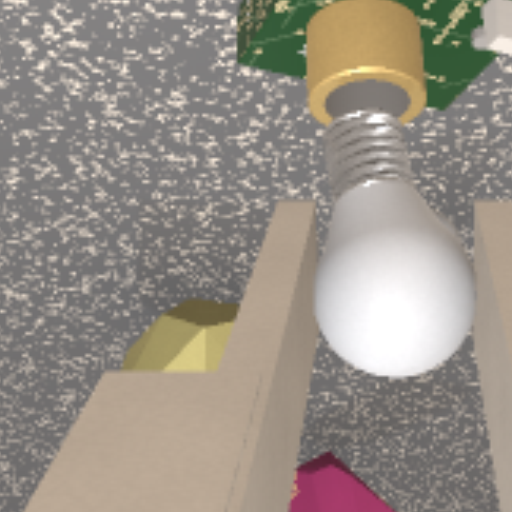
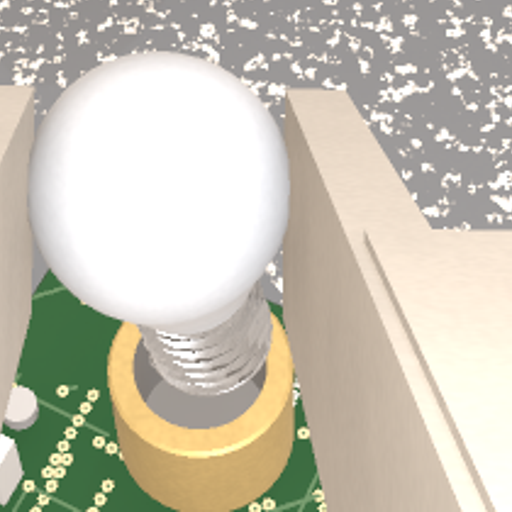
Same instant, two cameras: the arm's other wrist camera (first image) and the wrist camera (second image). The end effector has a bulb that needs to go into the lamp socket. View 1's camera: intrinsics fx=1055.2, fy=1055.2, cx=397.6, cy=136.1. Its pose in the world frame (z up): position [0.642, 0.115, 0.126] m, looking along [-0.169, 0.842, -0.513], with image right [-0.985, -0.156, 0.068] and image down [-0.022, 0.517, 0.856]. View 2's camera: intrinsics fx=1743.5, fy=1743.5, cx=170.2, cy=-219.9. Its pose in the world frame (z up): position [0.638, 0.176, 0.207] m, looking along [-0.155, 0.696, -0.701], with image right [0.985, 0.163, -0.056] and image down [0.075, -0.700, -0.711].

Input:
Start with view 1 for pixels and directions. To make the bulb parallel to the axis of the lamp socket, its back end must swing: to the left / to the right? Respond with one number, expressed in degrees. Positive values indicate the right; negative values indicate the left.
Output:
-7

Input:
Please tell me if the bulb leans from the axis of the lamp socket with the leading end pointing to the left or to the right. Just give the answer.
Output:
Left

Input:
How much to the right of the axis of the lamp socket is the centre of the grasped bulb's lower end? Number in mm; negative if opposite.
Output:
-1.4

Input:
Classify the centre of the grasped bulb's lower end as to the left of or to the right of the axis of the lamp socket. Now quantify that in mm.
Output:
Left, 1.4 mm

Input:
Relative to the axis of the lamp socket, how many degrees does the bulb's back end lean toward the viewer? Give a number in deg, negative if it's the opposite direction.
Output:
-1
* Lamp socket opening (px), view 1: (367,103)
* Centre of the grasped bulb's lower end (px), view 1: (361,129)
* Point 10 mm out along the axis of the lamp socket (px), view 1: (370,154)
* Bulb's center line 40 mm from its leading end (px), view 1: (408,355)
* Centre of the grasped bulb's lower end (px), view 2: (210,338)
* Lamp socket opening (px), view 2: (200,364)
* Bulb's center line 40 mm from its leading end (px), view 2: (137,125)
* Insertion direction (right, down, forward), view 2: [0.06, 0.71, 0.70]
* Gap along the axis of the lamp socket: 4.7 mm
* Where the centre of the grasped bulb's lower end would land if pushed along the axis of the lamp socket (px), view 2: (212,359)
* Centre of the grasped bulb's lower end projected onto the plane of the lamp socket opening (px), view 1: (359,105)
